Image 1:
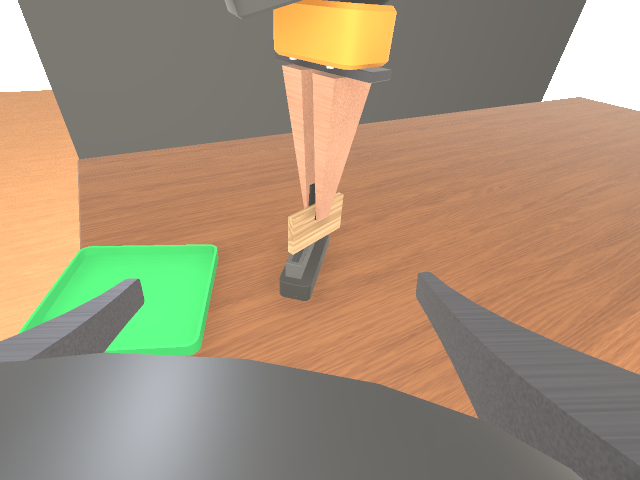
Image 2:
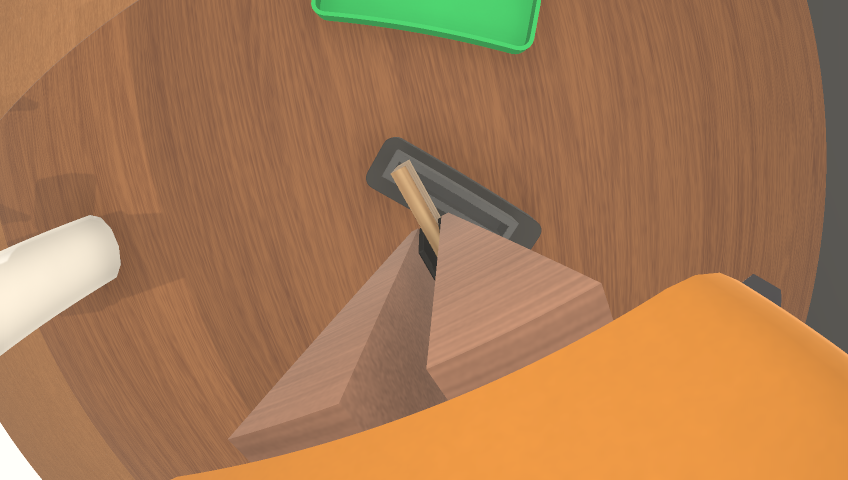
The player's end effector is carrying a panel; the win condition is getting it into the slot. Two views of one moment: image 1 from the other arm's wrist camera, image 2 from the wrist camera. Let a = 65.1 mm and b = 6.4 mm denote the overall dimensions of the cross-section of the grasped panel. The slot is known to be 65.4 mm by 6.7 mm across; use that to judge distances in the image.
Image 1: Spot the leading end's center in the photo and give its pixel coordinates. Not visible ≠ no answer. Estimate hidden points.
x=315, y=239

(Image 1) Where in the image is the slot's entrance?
x=303, y=241

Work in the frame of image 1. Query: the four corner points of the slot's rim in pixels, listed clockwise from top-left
x=308, y=223, x=314, y=224, x=298, y=262, x=291, y=261

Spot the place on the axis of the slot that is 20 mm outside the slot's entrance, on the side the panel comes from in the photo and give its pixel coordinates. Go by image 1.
x=304, y=224

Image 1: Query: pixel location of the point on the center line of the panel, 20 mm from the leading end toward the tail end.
x=316, y=221

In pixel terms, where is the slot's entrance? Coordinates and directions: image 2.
x=452, y=200

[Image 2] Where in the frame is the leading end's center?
x=435, y=221

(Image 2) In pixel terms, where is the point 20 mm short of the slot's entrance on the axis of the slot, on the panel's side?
x=455, y=208

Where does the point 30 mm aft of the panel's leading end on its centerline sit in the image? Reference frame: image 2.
x=437, y=237

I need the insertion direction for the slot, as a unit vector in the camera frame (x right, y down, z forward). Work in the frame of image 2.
[0.00, -0.29, 0.96]

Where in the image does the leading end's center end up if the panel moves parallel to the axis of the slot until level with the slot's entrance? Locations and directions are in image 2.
x=435, y=217

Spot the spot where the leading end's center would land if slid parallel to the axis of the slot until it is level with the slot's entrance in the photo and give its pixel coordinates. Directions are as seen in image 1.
x=315, y=245

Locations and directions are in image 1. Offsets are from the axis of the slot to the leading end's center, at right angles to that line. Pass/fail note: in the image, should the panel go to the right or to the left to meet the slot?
To the left

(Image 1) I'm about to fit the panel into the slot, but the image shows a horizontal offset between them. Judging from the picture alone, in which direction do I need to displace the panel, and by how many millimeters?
Left, 11.3 mm.

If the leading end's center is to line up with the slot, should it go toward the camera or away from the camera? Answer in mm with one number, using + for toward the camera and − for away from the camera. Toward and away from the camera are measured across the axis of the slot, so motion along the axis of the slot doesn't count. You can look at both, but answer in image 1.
-5.2

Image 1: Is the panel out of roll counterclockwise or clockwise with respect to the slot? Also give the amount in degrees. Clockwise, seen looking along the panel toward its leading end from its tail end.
Clockwise, 31°
